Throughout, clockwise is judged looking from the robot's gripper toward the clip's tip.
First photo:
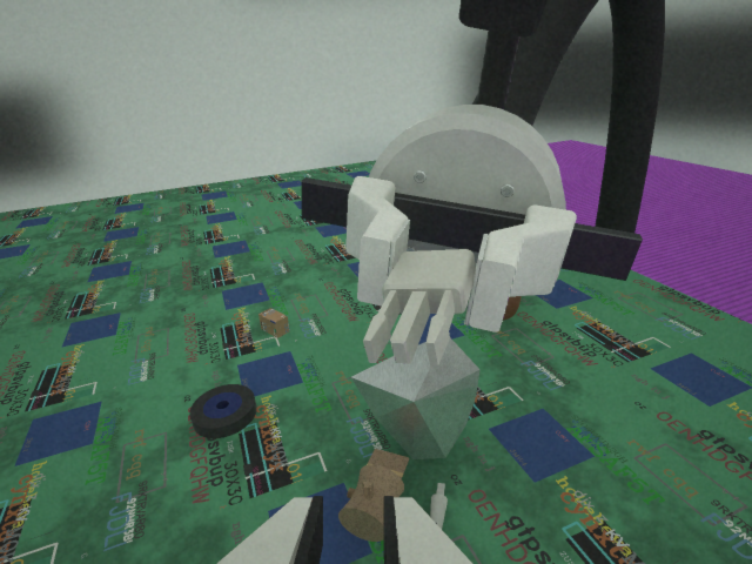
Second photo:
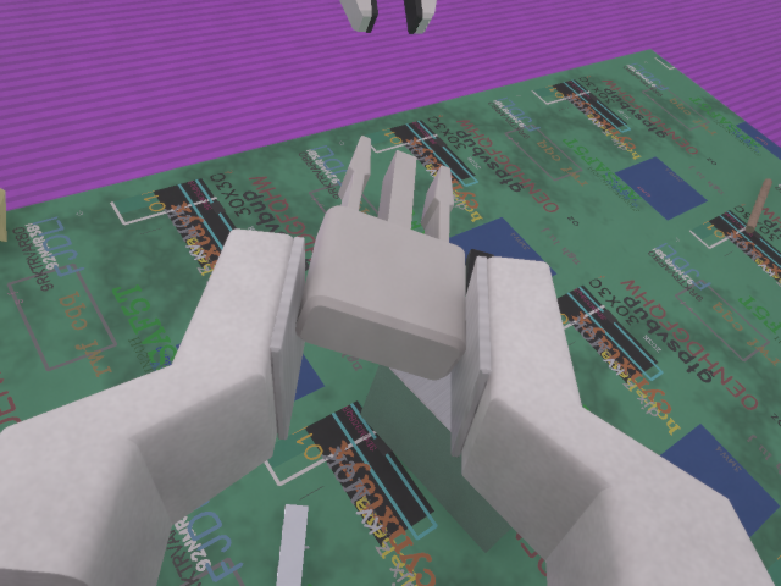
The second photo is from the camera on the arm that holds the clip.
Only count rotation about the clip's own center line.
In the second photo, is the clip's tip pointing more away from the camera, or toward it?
Away
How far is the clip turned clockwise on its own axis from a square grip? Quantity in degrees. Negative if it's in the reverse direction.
16
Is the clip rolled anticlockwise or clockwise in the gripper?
Clockwise
